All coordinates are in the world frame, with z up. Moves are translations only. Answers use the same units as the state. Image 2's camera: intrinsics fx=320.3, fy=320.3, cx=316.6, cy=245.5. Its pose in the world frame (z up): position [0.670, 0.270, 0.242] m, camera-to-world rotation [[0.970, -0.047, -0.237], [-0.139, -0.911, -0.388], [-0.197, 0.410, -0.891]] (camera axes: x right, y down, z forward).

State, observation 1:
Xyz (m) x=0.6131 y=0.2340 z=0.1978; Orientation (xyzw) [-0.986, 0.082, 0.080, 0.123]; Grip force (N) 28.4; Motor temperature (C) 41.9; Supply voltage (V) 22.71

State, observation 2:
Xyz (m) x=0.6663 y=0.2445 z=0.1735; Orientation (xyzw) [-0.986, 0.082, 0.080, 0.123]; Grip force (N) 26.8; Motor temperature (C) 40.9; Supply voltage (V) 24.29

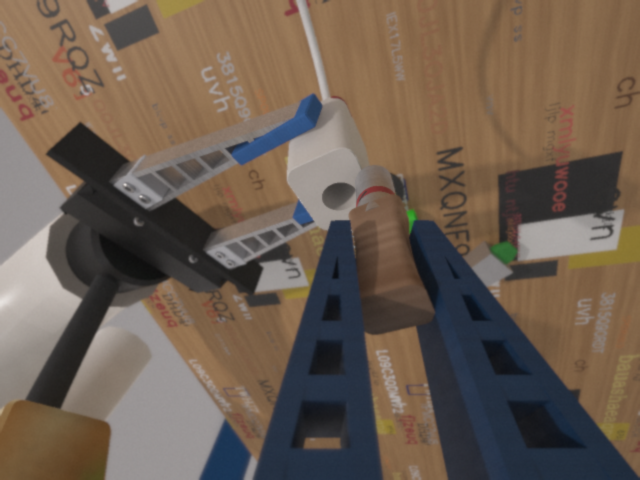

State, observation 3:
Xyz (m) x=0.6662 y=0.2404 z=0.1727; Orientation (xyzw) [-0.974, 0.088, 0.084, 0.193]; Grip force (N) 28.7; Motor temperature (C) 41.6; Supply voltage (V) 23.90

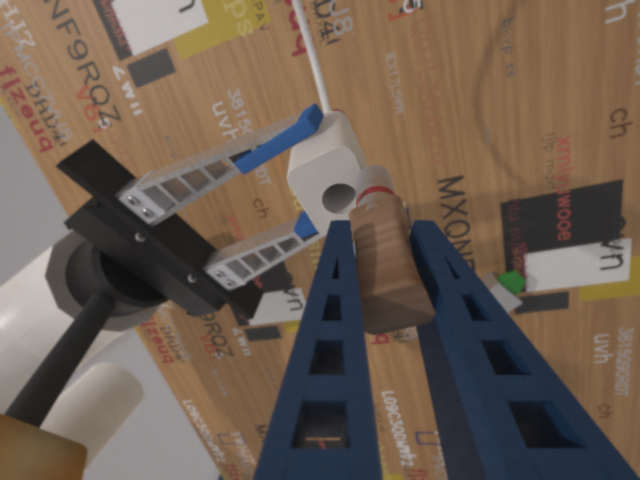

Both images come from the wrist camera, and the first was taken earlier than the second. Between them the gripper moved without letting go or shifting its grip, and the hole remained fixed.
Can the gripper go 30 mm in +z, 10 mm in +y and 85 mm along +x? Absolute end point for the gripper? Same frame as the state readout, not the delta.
x=0.7512 y=0.2504 z=0.2027
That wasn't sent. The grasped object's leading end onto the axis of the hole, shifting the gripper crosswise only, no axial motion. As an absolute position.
x=0.6554 y=0.2345 z=0.1727
